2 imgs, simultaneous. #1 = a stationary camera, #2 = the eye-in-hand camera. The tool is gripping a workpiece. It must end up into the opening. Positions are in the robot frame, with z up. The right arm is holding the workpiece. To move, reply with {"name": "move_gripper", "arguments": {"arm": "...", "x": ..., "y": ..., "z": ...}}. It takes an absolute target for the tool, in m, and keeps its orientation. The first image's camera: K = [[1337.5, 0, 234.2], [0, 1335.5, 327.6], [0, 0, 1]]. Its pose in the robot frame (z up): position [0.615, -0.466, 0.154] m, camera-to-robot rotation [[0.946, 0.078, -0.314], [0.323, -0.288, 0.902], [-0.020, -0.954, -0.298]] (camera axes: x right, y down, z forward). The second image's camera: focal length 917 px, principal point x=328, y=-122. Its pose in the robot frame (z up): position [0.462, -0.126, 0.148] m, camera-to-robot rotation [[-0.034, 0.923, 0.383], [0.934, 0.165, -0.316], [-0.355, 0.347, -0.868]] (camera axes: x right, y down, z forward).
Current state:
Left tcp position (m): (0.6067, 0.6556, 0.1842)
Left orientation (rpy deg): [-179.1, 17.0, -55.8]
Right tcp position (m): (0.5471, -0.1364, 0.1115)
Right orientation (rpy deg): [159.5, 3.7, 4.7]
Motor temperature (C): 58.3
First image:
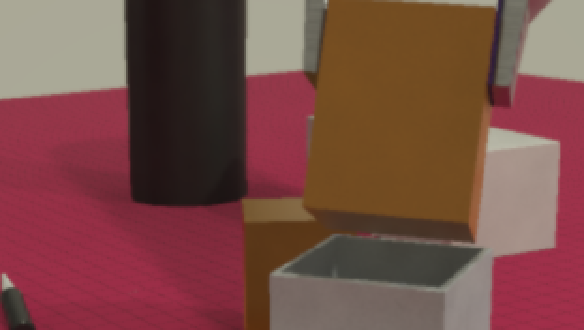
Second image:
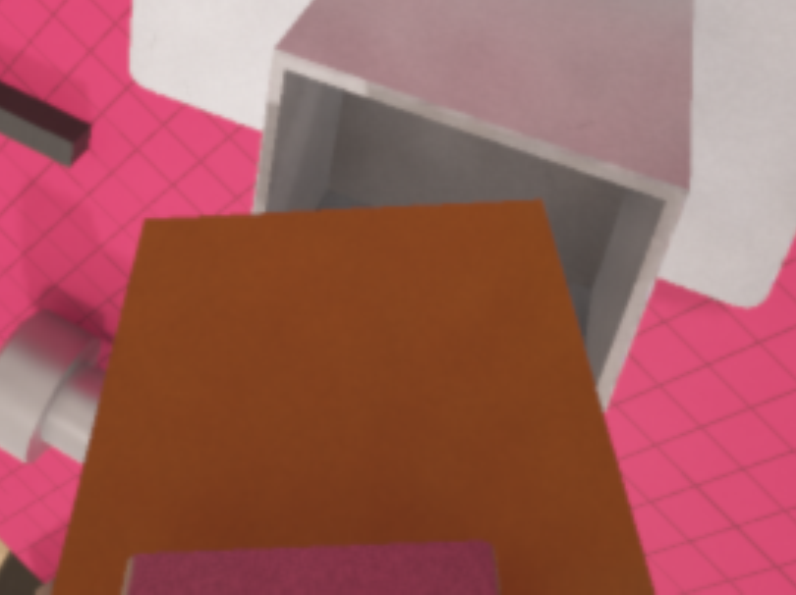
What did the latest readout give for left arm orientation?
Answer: [-179.1, 17.0, -55.8]
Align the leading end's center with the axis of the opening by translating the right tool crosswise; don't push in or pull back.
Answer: {"name": "move_gripper", "arguments": {"arm": "right", "x": 0.5440, "y": -0.1309, "z": 0.1115}}
